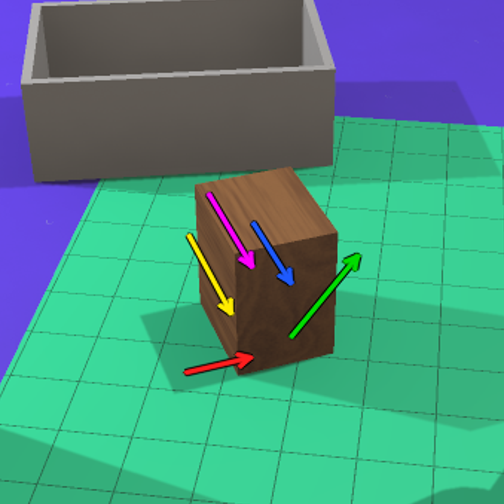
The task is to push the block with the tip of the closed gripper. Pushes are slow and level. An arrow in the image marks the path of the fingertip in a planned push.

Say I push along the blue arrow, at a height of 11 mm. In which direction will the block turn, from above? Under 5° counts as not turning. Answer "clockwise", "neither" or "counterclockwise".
clockwise

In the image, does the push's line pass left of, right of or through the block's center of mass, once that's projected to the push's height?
Right of it

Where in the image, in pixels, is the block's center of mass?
(264, 269)

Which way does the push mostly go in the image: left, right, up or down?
down
